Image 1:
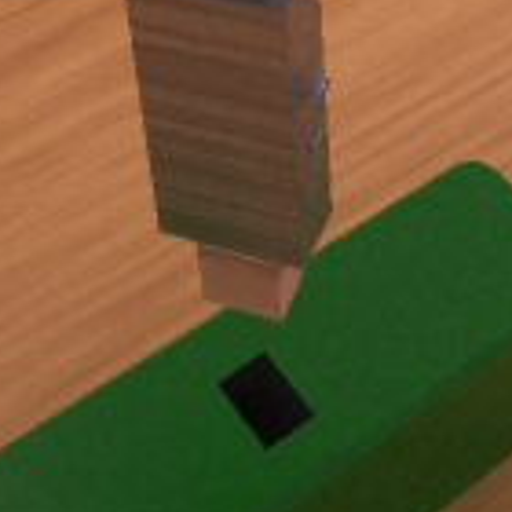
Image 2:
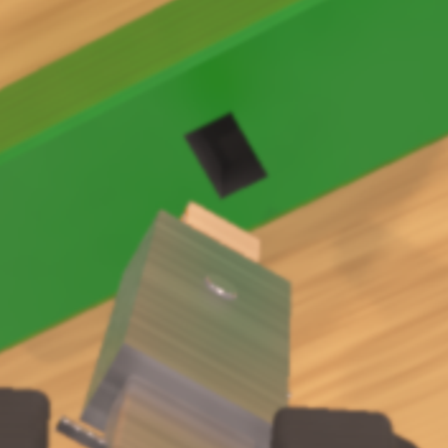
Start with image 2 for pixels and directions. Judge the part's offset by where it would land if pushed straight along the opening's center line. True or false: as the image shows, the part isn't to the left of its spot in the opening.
False

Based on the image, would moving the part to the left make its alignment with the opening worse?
Yes

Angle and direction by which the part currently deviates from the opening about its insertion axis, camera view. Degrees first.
33° counterclockwise

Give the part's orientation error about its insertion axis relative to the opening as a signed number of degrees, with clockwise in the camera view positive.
-33°

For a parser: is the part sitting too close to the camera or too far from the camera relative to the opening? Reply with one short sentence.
It is too far from the camera.

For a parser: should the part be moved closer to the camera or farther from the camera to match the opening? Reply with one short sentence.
It should be moved closer to the camera.

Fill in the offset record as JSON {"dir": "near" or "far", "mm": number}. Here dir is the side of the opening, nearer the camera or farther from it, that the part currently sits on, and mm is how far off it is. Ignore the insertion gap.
{"dir": "far", "mm": 0.8}

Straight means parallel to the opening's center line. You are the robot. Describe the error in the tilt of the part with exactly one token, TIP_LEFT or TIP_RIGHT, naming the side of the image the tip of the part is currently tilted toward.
TIP_RIGHT

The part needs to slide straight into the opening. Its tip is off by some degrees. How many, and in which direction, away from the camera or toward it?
6 degrees, away from the camera.

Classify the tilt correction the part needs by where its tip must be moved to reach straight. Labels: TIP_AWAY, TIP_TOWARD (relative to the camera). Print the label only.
TIP_TOWARD

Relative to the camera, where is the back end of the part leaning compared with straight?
Toward the camera
